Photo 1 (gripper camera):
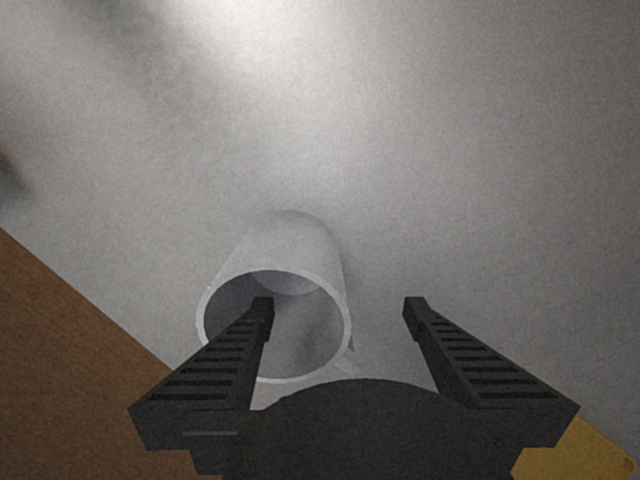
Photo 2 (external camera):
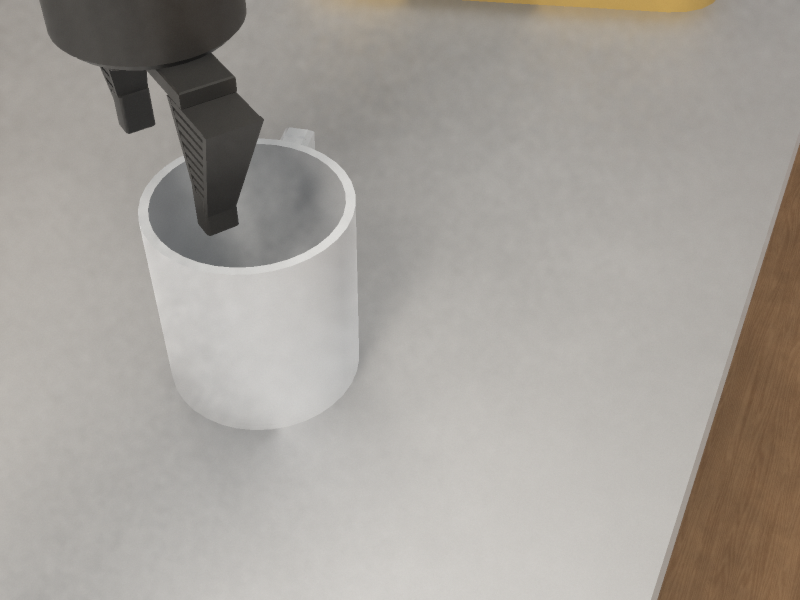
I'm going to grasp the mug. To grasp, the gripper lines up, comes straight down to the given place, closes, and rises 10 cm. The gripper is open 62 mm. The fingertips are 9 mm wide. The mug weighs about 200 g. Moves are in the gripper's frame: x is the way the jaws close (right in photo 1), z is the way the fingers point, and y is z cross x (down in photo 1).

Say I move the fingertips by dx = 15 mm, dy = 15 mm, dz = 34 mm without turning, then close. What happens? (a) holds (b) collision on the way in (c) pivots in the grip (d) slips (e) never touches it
a

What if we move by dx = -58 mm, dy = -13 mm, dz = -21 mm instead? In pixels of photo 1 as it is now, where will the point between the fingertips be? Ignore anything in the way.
(191, 314)

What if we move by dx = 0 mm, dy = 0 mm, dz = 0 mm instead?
(338, 306)
